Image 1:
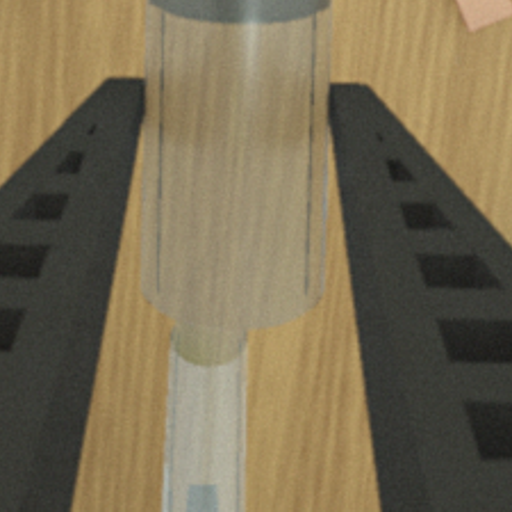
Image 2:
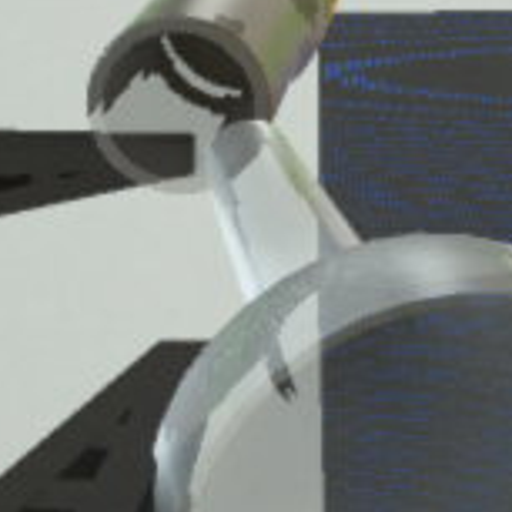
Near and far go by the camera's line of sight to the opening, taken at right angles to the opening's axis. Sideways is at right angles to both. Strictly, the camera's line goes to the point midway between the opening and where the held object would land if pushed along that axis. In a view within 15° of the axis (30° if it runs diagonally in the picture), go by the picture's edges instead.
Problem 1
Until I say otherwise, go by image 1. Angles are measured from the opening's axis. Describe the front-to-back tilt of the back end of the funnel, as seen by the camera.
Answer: Leaning away from the camera
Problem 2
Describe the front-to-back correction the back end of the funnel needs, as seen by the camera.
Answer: Leaning toward the camera
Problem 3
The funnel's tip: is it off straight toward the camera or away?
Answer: Toward, by 17°.
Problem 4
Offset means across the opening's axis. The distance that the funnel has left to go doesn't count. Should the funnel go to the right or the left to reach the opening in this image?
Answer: The right
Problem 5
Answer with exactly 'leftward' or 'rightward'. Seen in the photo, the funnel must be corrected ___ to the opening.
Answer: rightward
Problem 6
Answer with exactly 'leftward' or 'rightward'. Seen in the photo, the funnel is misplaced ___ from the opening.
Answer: leftward
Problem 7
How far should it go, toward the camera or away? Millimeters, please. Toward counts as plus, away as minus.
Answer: +10 mm
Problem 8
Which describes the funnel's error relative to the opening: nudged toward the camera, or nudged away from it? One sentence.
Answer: It's nudged away from the camera.
